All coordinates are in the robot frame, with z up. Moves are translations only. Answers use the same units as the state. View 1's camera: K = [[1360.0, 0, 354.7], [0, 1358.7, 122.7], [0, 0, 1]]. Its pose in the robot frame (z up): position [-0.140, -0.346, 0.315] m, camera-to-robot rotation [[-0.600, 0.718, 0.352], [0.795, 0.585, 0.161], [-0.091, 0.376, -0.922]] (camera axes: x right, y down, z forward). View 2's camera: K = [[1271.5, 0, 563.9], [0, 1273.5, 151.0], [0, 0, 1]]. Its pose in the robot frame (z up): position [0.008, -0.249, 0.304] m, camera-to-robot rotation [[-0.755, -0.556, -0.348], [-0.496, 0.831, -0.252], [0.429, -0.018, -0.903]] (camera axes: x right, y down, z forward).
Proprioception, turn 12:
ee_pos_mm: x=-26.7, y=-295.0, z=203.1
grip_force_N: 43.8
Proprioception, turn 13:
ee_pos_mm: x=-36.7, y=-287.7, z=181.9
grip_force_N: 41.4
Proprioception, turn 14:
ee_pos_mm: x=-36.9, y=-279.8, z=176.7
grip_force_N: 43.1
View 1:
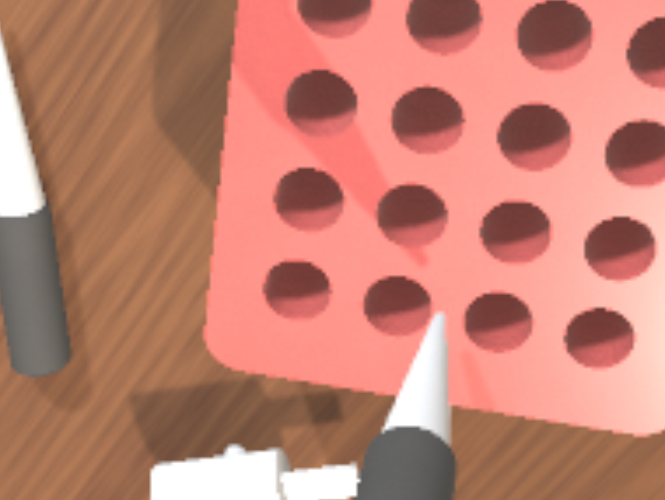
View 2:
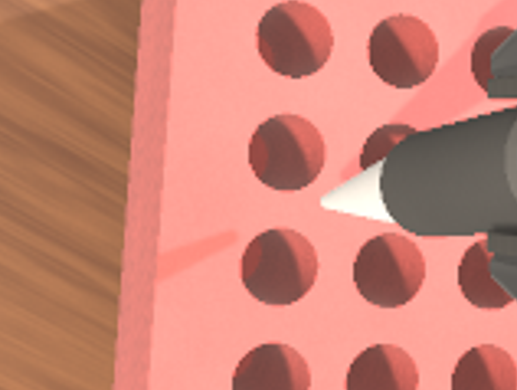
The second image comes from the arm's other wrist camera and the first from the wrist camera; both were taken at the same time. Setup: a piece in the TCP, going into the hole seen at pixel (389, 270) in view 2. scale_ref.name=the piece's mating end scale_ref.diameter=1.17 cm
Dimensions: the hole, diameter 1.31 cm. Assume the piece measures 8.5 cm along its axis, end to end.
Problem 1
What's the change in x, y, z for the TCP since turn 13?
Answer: x=-0.2, y=7.9, z=-5.2
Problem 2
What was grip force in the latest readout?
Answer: 43.1 N
